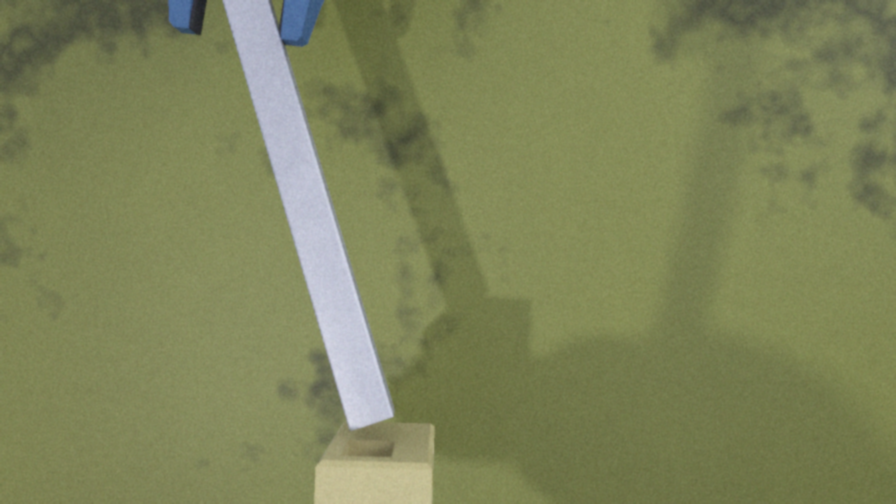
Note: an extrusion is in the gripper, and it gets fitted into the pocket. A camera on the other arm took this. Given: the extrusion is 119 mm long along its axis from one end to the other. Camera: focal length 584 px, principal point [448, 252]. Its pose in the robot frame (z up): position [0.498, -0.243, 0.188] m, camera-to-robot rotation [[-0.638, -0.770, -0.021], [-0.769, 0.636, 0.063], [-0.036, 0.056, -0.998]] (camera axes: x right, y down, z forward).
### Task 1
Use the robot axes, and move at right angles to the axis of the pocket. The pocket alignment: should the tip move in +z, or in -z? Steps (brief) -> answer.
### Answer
Move right ≈ -0.6 mm, along [-0.66, -0.73, -0.15]
Move away from the camera ≈ -7.0 mm, along [0.05, 0.16, -0.99]
z: -0.6 × -0.15 + -7.0 × -0.99 = 7.0 mm
Answer: +z
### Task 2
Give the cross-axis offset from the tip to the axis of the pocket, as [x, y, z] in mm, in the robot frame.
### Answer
[0.0, -0.7, 7.0]
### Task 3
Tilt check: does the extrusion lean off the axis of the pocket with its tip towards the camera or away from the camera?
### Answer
Towards
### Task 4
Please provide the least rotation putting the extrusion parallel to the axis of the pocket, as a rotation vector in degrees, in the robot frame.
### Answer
[-2, -1, -19]
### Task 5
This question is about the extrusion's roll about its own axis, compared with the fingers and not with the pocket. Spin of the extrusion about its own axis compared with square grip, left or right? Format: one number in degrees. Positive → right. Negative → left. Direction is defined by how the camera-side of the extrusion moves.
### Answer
10
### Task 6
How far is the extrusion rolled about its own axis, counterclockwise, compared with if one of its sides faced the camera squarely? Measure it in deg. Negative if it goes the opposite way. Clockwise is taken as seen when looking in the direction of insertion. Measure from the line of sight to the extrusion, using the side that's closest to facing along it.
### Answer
-6
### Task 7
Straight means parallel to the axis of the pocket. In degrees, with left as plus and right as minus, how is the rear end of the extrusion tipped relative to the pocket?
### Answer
+19°
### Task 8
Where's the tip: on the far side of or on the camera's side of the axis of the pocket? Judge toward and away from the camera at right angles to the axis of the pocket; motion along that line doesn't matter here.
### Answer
Far side
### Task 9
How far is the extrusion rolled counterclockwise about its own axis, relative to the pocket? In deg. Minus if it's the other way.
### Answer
5
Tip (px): [372, 419]
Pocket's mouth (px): [369, 448]
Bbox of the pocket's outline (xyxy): [340, 440, 395, 457]
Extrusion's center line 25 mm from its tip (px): [340, 312]
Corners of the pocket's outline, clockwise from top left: [348, 440], [395, 441], [391, 457], [340, 455]
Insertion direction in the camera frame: [-0.03, 1.00, -0.01]
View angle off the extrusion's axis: 81°
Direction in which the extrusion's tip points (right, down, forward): [0.30, 0.95, -0.06]
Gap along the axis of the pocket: 4.2 mm
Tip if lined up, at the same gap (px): [369, 428]
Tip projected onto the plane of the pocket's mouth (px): [372, 438]
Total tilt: 19°
